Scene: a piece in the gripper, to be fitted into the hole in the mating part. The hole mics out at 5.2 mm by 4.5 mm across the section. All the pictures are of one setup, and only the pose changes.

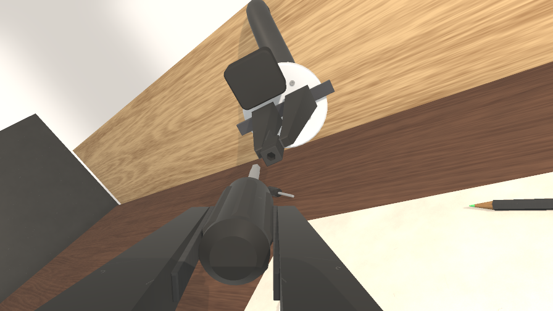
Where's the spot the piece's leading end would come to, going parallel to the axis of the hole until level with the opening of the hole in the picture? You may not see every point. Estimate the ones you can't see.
[258, 162]
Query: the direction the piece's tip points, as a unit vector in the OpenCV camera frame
[-0.02, -0.17, 0.99]
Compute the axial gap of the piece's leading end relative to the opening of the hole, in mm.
9 mm

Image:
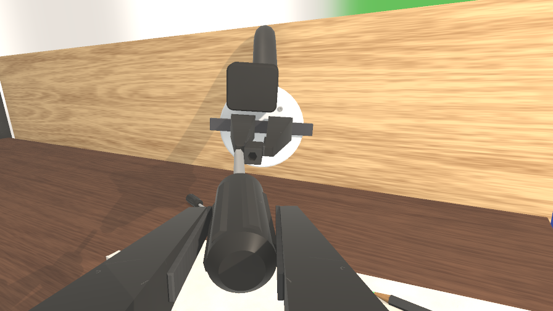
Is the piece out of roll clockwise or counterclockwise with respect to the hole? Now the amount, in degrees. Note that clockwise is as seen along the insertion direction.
Counterclockwise, 6.1 deg
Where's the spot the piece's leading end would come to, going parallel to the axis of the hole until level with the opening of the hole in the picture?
[239, 150]
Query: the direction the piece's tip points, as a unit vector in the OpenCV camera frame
[-0.13, -0.28, 0.95]
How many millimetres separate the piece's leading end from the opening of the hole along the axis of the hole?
Can't tell exactly from nearly end-on: about 0 to 17 mm. A side view would help.

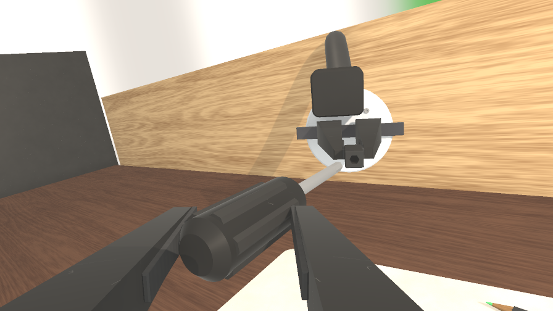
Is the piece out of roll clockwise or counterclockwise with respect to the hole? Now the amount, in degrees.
Counterclockwise, 0.9 deg
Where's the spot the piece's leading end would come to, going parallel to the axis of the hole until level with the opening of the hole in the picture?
[338, 161]
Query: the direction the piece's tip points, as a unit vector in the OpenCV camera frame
[0.49, -0.18, 0.85]
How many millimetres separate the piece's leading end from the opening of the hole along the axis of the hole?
Can't tell exactly from nearly end-on: about 5 to 23 mm. A side view would help.

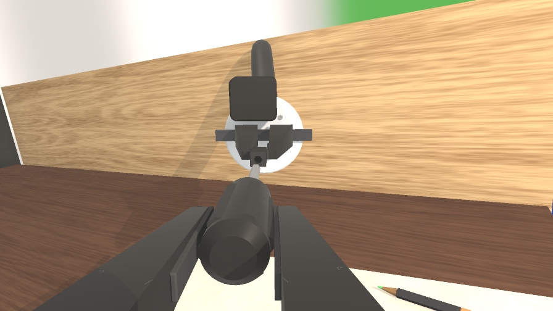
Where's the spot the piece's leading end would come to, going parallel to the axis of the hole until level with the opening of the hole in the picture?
[257, 159]
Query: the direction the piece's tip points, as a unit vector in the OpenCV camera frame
[-0.02, -0.17, 0.99]
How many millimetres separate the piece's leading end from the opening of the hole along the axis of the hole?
Can't tell exactly from nearly end-on: about 16 to 37 mm. A side view would help.

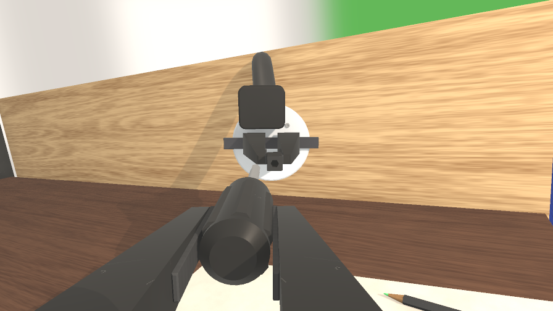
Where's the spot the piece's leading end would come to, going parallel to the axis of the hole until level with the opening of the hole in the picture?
[257, 160]
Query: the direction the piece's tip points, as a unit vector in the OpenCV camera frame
[-0.02, -0.17, 0.99]
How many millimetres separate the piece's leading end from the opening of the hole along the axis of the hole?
Can't tell exactly from nearly end-on: about 20 to 41 mm. A side view would help.

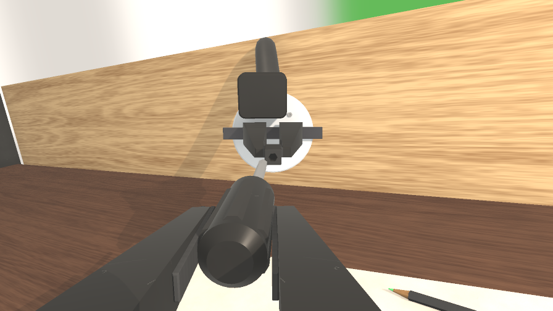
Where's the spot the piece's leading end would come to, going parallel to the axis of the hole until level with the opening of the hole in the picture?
[263, 158]
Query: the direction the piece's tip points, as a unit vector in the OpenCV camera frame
[0.03, -0.20, 0.98]
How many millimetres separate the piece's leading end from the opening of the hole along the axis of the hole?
Can't tell exactly from nearly end-on: about 7 to 27 mm. A side view would help.

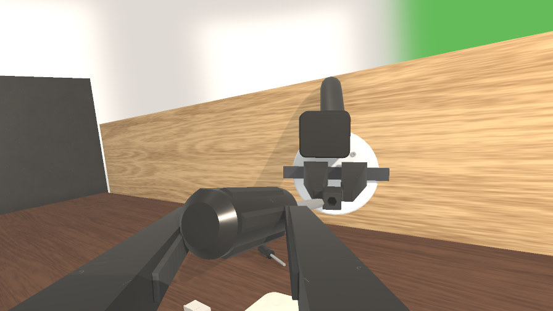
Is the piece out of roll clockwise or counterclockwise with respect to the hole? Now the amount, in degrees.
Clockwise, 3.0 deg
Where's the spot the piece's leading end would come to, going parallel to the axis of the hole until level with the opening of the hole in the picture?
[320, 200]
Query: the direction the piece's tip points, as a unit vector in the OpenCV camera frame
[0.39, 0.08, 0.92]
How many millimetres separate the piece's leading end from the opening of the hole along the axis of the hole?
Can't tell exactly from nearly end-on: about 0 to 16 mm. A side view would help.

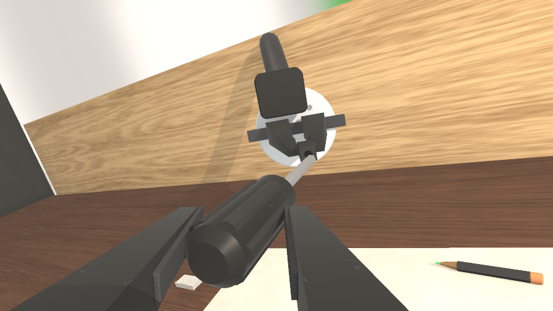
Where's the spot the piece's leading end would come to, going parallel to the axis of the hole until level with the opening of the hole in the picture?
[307, 151]
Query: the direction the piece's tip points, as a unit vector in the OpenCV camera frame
[0.33, -0.23, 0.91]
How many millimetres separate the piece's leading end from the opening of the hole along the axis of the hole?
Can't tell exactly from nearly end-on: about 14 to 35 mm. A side view would help.
